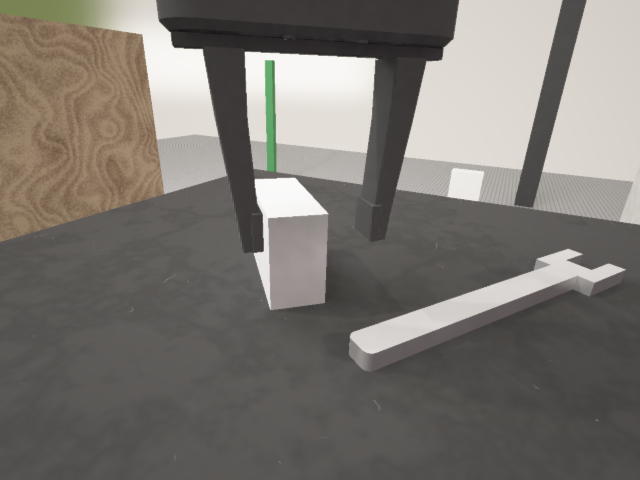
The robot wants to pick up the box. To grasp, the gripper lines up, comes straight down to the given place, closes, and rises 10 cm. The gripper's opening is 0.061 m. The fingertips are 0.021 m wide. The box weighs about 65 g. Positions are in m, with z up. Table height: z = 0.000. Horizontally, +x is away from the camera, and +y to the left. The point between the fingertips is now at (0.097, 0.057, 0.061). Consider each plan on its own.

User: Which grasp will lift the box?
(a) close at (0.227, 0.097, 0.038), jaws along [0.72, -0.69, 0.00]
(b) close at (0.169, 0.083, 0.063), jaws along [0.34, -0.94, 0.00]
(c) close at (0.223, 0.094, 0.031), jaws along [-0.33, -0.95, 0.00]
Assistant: (b)

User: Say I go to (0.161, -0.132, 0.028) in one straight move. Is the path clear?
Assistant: Yes

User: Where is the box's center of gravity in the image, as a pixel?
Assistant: (284, 235)
